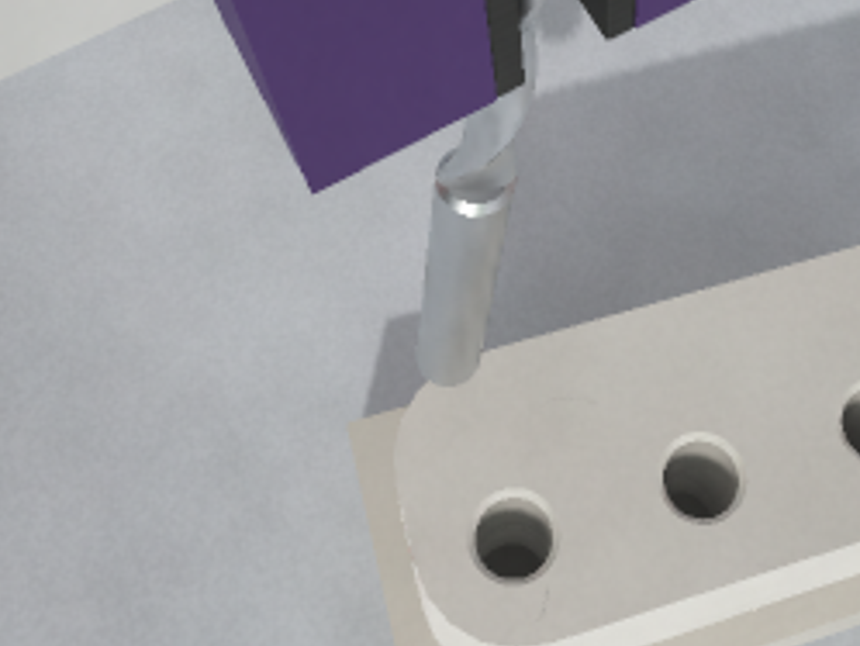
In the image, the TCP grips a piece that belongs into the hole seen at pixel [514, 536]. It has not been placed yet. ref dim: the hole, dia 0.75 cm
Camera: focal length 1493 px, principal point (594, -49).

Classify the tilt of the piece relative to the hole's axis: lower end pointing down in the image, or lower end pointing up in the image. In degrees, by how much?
3° down

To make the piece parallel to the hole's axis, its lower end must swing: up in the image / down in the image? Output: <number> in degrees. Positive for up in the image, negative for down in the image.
+3

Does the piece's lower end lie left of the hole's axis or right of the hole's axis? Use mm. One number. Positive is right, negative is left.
-7

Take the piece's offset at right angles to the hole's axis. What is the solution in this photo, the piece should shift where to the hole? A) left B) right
B

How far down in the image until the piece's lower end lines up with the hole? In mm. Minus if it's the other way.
+14

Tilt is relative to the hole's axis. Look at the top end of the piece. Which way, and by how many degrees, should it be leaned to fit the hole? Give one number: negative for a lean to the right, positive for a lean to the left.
+4°

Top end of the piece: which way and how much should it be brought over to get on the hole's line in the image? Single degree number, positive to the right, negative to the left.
-4°
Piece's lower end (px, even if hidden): (448, 357)
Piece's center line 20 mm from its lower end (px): (461, 270)
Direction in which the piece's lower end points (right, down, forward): [-0.13, 0.59, 0.80]
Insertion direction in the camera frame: [-0.06, 0.55, 0.83]
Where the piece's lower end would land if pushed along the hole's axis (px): (450, 385)
